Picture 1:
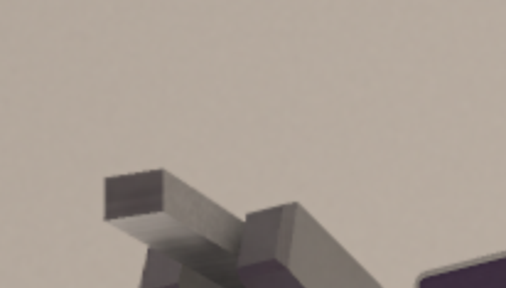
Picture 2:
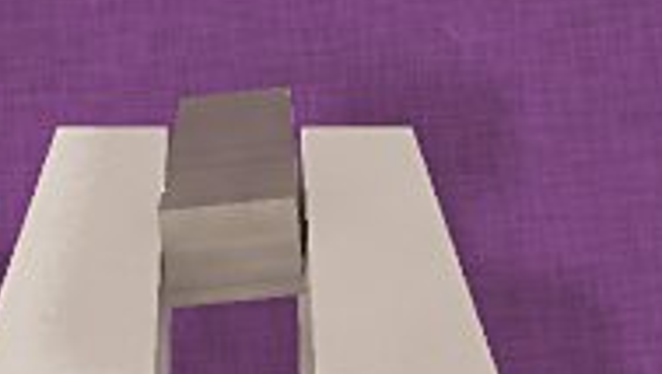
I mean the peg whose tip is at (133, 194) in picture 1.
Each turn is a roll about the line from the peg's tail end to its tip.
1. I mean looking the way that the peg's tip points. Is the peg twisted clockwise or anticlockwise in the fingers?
Anticlockwise
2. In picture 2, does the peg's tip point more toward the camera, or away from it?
Away
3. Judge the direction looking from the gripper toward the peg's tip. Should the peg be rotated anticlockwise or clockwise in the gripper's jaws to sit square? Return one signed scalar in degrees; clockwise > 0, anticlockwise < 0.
+6
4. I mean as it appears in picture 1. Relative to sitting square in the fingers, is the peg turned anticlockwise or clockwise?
Clockwise
